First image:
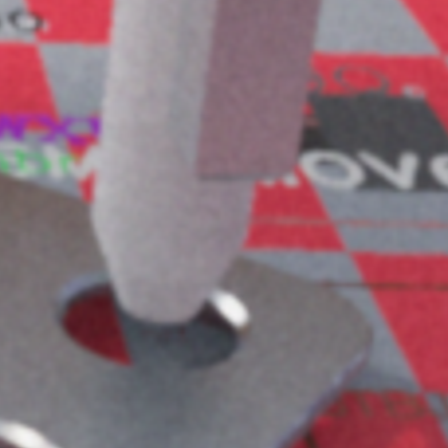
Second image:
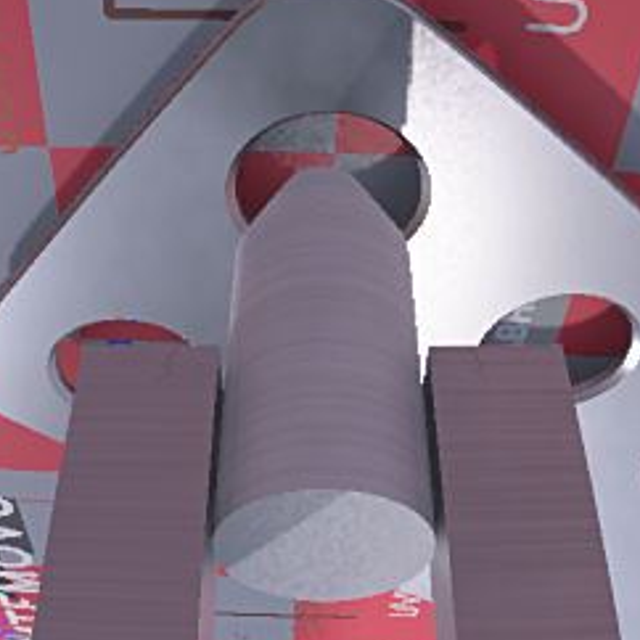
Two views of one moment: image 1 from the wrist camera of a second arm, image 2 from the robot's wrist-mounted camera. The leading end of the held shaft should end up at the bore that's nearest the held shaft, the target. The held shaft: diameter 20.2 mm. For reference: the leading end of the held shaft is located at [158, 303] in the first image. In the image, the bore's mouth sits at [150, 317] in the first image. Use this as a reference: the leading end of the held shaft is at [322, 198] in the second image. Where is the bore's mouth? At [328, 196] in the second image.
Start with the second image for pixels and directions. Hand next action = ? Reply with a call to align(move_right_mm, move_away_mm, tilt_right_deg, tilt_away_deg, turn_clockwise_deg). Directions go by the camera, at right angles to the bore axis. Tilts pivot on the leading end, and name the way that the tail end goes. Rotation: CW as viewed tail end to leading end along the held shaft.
align(0.8, 1.1, 0, 0, 0)
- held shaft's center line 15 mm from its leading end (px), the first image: [171, 203]
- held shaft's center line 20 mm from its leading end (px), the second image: [323, 313]
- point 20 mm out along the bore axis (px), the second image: [331, 309]
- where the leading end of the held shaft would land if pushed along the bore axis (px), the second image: [322, 189]
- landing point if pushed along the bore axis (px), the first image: [157, 314]
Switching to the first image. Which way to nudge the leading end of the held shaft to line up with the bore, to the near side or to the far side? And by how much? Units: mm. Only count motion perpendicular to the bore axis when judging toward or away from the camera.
near side, 1 mm
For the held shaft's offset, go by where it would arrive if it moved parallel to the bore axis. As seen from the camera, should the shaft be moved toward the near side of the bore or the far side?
near
